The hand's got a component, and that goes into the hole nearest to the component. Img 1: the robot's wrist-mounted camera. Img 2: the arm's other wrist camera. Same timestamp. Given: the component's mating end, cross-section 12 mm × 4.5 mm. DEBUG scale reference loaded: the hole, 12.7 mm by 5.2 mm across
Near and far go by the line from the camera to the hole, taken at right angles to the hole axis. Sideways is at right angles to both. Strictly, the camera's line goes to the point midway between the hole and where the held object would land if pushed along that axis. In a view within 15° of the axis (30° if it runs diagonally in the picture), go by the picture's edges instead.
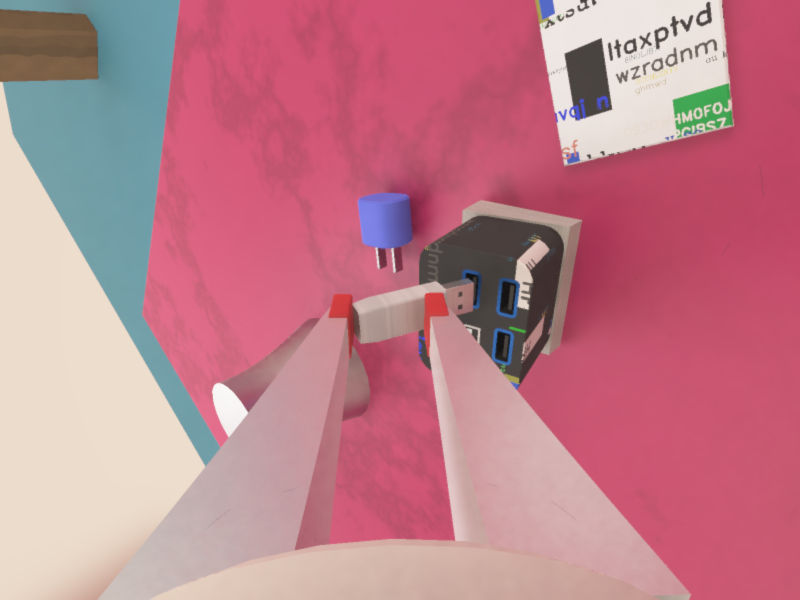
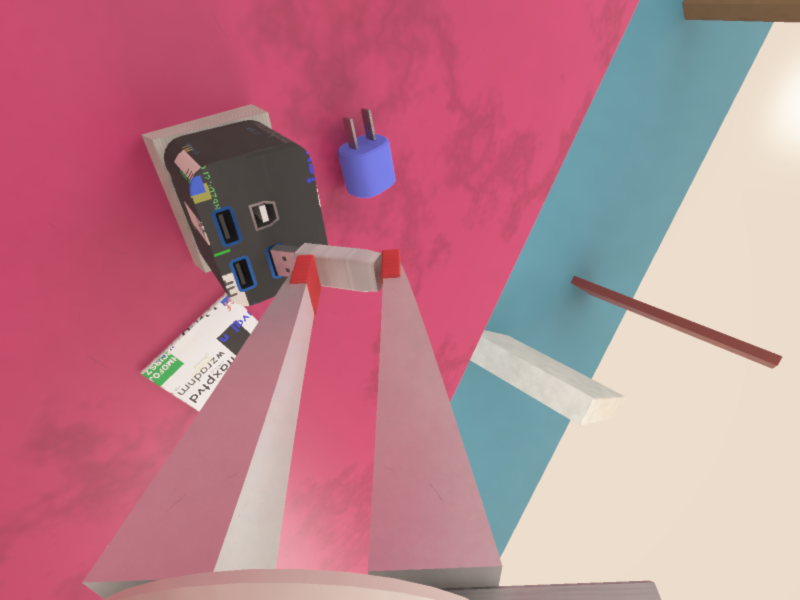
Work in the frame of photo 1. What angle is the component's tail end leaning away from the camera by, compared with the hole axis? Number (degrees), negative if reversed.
25

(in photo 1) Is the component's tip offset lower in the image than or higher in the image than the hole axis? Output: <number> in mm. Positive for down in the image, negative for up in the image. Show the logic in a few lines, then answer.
Tip at (470, 294), hole at (471, 289)
Gap along the axis ≈ 1.5 mm
Pushed straight in, it lands at (472, 293)
Its miss has a component of 3.6 px down in the image
Scale that way ≈ 2.69 px/mm
Offset = 3.6 / 2.69 = 1.3 mm
Answer: 1.3

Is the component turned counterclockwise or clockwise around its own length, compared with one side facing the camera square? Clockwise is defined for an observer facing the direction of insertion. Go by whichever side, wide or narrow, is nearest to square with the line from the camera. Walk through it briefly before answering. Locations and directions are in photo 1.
Across its tip, its midline runs from (470, 308) to (471, 280)
Square to the camera, that would run from (474, 310) to (466, 279)
So it's rolled about 32° clockwise
Answer: clockwise

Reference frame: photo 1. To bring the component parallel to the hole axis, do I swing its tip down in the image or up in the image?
up

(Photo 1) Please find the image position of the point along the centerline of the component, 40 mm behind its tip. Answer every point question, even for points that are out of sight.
(369, 320)

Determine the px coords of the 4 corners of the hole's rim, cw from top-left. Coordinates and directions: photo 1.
(465, 272), (478, 275), (476, 306), (463, 302)

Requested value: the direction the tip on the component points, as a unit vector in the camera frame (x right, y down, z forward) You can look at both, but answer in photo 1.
[0.92, -0.22, 0.33]

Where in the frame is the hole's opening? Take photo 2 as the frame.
(277, 261)

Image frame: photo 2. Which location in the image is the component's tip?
(277, 260)

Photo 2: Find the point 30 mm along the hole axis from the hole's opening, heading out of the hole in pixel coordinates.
(309, 295)

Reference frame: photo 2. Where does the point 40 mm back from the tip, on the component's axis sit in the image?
(367, 271)

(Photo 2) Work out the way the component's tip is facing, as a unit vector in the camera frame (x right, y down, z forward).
[-0.93, -0.13, 0.35]

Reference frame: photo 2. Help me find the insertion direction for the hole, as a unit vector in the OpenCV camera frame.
[-0.56, -0.47, 0.68]

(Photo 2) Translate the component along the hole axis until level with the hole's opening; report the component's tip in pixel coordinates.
(275, 258)
